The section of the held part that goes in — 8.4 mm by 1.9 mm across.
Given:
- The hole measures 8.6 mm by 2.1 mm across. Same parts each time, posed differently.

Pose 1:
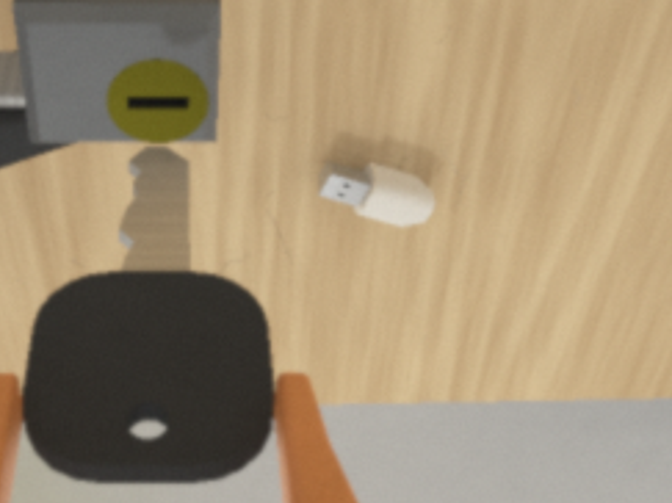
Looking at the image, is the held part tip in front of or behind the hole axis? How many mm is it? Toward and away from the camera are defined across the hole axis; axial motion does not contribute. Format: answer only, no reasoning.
0 mm
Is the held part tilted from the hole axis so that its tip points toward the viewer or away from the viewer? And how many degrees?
0 degrees
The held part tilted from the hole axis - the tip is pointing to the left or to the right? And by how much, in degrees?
0 degrees
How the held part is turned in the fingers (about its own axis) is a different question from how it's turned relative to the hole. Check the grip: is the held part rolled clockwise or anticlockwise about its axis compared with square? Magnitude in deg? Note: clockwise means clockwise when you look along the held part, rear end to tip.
0 degrees
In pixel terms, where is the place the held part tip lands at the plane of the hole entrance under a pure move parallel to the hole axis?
[157, 102]

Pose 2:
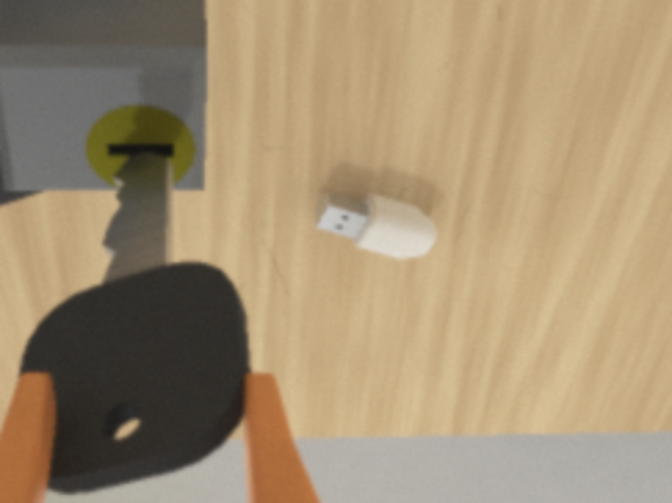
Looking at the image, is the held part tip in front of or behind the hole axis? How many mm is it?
behind, 1 mm
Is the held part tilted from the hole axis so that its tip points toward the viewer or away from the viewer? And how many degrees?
away, 1 degree
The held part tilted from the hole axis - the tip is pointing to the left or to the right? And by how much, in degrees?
0 degrees
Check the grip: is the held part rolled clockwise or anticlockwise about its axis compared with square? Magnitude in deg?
anticlockwise, 22 degrees
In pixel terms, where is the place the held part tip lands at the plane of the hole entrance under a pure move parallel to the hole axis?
[140, 159]

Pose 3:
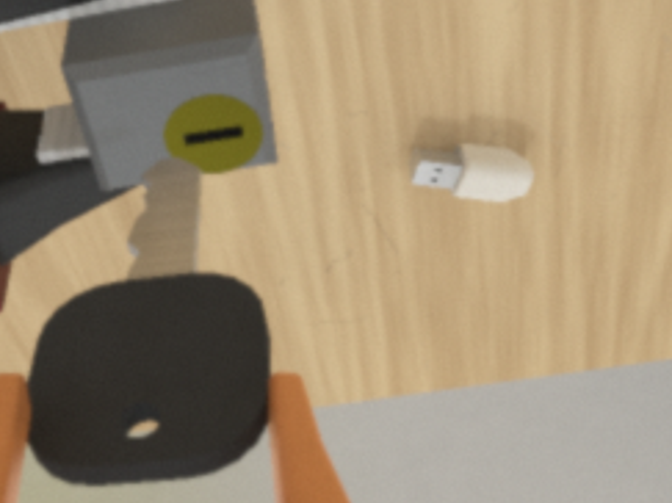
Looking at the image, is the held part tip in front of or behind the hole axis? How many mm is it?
in front, 4 mm
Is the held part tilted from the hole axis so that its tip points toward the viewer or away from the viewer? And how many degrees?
away, 3 degrees
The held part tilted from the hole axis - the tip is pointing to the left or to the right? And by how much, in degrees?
right, 3 degrees
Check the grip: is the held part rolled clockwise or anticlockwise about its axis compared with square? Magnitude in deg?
anticlockwise, 12 degrees
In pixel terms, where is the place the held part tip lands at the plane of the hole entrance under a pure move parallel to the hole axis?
[170, 112]

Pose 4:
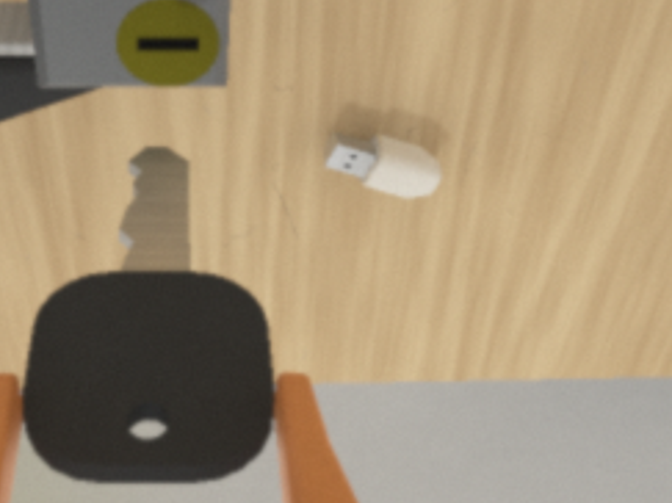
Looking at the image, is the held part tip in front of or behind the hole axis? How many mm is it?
behind, 7 mm
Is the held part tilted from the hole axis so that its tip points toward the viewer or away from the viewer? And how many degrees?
0 degrees
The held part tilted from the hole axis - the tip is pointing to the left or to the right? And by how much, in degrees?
0 degrees
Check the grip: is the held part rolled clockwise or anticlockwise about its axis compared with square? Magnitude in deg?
0 degrees
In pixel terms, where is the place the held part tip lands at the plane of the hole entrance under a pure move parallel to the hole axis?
[158, 86]

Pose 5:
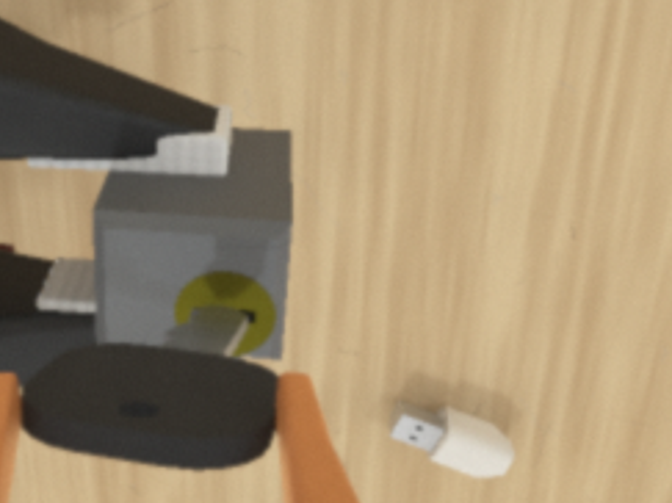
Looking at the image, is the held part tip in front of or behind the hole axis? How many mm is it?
in front, 2 mm
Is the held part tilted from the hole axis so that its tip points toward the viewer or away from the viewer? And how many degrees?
away, 18 degrees
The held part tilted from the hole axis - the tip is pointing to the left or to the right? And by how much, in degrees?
right, 9 degrees
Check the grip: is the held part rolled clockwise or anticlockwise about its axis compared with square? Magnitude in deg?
clockwise, 4 degrees
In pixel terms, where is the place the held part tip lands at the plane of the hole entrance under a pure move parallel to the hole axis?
[221, 304]

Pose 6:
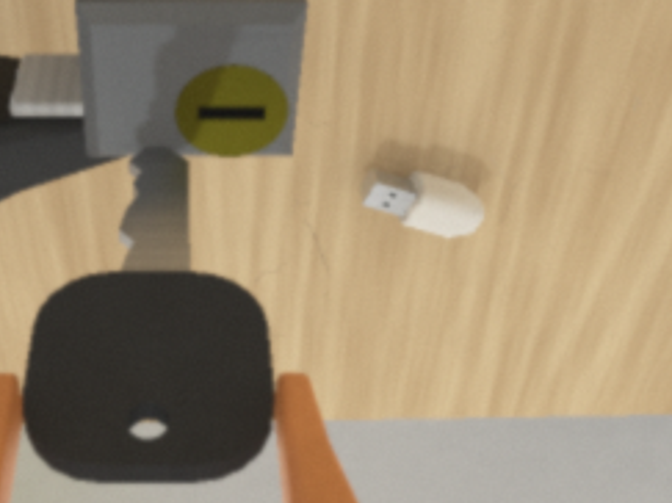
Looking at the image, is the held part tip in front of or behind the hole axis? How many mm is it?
behind, 6 mm
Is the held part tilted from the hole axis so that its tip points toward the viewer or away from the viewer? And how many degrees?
0 degrees
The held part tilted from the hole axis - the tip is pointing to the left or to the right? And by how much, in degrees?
0 degrees
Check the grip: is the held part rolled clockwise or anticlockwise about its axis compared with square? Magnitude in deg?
0 degrees
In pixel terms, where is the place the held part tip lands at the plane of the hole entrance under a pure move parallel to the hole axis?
[156, 151]

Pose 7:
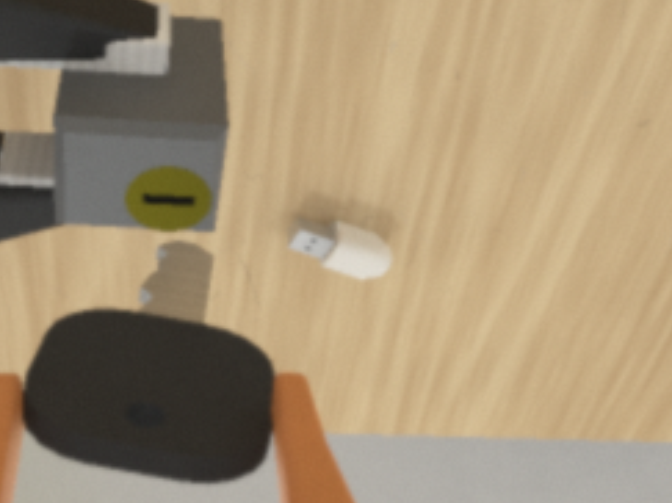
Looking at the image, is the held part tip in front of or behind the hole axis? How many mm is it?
in front, 12 mm
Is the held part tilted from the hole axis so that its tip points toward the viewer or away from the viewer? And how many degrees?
away, 21 degrees
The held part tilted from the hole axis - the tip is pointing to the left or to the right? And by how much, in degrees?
right, 6 degrees
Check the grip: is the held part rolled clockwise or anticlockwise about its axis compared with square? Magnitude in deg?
clockwise, 9 degrees
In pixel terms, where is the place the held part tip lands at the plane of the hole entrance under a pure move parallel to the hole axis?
[183, 144]

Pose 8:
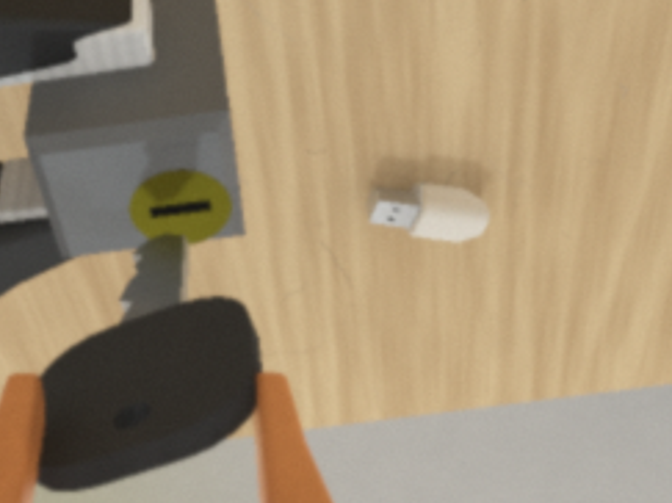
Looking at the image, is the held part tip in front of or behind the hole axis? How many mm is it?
behind, 2 mm
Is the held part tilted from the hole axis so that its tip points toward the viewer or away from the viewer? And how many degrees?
away, 20 degrees
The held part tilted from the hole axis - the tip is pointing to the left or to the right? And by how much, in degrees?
right, 3 degrees
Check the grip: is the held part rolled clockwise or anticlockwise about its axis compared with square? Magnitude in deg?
anticlockwise, 22 degrees
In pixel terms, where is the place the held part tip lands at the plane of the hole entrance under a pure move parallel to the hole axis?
[158, 220]
